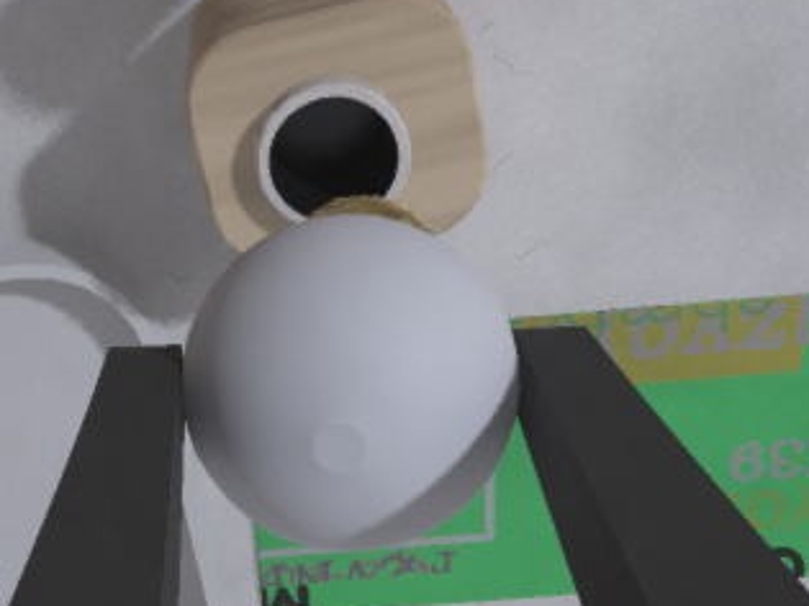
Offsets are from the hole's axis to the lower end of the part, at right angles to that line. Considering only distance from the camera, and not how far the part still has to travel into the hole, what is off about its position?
It is too close to the camera
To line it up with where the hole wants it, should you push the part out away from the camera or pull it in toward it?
Push out
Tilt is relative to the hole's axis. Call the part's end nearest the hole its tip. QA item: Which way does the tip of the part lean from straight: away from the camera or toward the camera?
The tip leans 8.6° away from the camera.
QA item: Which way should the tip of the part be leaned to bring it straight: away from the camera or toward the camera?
The tip should be leaned 8.6° toward the camera.
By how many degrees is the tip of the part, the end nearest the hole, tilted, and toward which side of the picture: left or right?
5.7° to the right
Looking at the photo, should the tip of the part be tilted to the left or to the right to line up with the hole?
To the left.
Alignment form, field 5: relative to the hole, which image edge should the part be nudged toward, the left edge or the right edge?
Left edge
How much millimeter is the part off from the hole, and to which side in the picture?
1 mm to the right
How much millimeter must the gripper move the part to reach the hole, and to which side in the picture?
1 mm to the left
